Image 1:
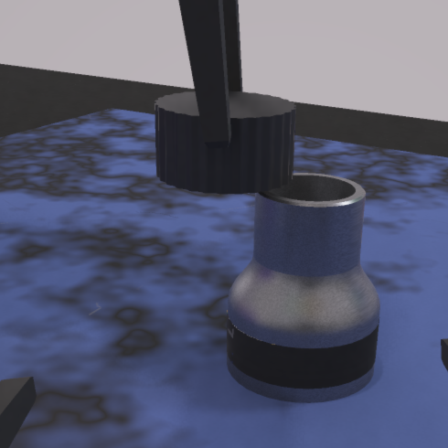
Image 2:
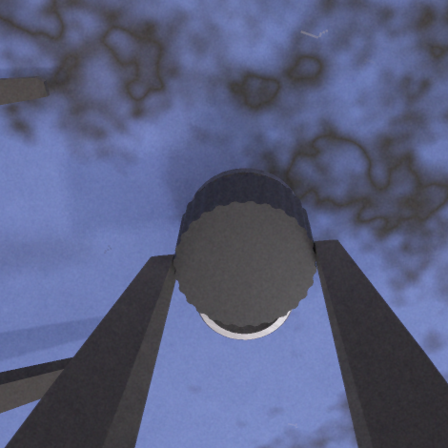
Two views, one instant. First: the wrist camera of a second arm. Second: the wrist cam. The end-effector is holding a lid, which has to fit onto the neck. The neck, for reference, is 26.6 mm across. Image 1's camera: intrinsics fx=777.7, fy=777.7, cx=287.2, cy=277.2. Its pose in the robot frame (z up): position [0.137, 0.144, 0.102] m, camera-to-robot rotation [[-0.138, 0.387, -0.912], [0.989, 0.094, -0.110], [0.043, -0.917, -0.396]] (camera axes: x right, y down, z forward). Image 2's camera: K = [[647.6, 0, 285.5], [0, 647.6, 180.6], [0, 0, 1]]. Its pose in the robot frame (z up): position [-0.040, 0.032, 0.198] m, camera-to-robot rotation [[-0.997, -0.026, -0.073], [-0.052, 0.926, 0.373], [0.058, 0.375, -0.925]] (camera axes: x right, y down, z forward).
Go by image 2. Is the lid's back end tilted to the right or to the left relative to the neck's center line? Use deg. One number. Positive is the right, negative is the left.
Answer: 0.0

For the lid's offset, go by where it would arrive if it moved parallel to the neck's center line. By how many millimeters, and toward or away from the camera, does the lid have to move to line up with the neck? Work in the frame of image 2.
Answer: 21 mm away from the camera.

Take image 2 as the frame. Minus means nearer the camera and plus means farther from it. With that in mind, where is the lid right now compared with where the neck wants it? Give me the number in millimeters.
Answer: -21 mm

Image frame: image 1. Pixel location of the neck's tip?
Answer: (310, 187)

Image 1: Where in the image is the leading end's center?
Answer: (225, 174)

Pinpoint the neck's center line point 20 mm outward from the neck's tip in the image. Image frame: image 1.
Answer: (315, 103)

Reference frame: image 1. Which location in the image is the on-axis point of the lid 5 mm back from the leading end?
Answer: (225, 153)

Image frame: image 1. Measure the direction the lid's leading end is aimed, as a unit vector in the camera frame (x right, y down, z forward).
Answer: [-0.04, 0.92, 0.40]

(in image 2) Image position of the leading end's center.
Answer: (245, 233)

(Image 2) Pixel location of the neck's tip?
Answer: (245, 300)

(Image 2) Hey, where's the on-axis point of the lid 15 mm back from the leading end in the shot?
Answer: (245, 262)

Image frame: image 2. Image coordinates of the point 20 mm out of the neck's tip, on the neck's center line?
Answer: (245, 345)

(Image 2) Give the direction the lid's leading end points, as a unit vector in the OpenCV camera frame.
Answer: [-0.06, -0.38, 0.93]

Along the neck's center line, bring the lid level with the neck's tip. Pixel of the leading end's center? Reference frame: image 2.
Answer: (245, 230)

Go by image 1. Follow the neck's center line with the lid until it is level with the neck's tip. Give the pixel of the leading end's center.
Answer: (224, 181)

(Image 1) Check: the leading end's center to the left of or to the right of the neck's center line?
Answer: left

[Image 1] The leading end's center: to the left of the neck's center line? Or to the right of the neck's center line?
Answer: left
